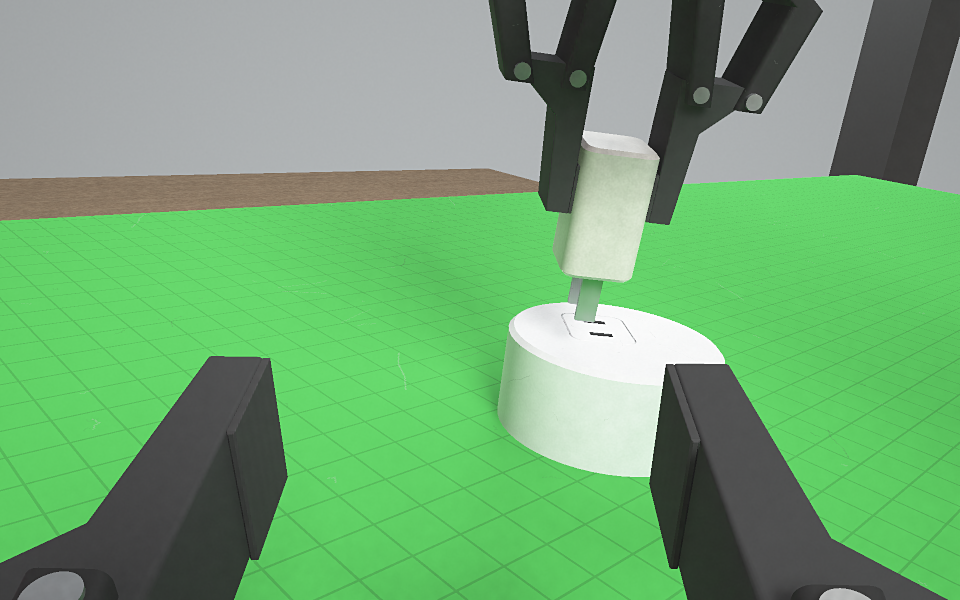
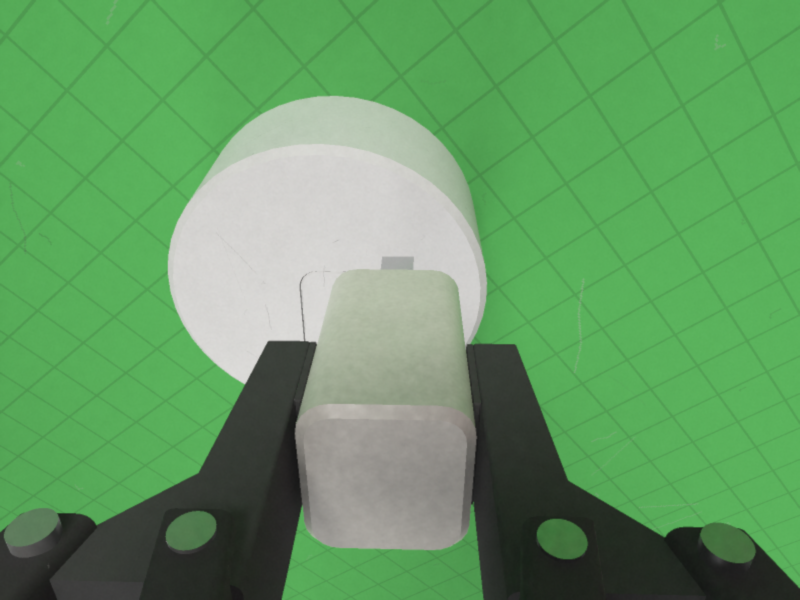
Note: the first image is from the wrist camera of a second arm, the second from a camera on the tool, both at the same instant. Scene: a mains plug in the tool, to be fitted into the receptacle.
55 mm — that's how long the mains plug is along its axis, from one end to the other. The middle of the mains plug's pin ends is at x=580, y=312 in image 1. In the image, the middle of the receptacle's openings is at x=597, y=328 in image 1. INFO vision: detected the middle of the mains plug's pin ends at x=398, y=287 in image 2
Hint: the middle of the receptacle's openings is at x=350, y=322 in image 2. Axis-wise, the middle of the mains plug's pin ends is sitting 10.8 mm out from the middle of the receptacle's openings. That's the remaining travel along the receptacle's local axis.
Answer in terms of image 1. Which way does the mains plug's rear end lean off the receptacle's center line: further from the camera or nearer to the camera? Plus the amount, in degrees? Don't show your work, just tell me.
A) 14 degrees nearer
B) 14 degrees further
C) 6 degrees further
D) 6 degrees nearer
D

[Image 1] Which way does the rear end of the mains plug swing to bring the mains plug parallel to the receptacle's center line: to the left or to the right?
Left

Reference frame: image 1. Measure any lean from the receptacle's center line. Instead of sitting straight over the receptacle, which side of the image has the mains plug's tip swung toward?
Left

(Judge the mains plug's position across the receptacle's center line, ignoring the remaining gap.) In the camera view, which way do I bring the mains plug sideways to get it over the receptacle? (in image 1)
To the right

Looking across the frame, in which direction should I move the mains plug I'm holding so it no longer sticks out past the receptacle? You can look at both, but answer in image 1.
To the right.

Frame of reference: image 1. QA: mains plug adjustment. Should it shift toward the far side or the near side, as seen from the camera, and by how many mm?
Far side, 19.6 mm

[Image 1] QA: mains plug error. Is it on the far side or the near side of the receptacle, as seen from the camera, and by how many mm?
Near side, 19.6 mm

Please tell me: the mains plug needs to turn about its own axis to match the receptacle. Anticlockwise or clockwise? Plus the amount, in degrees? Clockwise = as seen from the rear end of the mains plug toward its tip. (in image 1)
1 degree clockwise

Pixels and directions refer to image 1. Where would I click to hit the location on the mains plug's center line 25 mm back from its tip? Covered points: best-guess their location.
x=595, y=239

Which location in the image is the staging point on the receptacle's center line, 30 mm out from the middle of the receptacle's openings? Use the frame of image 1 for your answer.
x=612, y=244

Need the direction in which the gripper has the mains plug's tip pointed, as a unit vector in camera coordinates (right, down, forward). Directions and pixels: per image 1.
[-0.14, 0.90, 0.41]

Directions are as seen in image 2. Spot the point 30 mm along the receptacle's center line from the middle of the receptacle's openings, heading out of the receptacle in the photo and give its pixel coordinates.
x=338, y=415

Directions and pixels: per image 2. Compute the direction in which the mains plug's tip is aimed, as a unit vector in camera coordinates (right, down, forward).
[0.03, -0.48, 0.88]

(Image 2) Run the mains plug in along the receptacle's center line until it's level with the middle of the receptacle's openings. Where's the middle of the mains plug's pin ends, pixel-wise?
x=398, y=259

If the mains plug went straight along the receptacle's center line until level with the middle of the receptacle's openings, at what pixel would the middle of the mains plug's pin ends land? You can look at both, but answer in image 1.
x=575, y=343

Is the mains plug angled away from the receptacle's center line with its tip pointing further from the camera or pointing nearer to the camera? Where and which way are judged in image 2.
Further

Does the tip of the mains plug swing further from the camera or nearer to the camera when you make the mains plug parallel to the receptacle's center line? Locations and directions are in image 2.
Nearer
